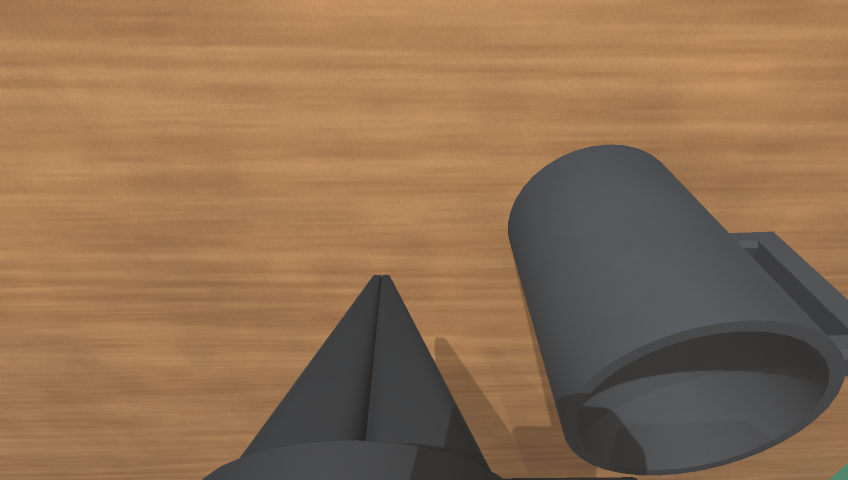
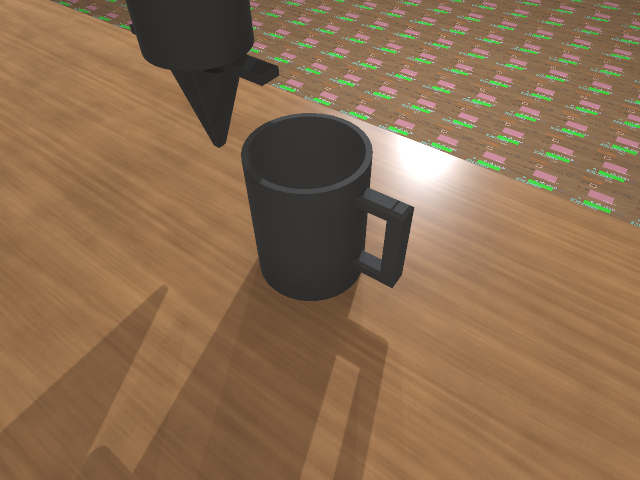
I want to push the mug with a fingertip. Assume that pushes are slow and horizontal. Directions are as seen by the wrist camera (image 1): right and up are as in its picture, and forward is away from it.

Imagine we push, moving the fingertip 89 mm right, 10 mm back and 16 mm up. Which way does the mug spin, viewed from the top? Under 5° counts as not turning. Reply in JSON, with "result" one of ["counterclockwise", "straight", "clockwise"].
{"result": "clockwise"}

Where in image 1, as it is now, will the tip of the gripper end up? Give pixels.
(678, 231)

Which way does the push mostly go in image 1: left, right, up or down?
right

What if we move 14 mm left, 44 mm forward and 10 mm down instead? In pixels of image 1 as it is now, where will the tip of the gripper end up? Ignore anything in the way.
(358, 295)

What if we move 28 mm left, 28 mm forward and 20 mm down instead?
(315, 327)

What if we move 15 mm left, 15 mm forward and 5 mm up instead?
(344, 264)

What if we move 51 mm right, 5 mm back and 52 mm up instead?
(547, 114)

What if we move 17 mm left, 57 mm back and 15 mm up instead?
(263, 229)

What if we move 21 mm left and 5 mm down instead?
(315, 297)

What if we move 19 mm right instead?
(441, 281)
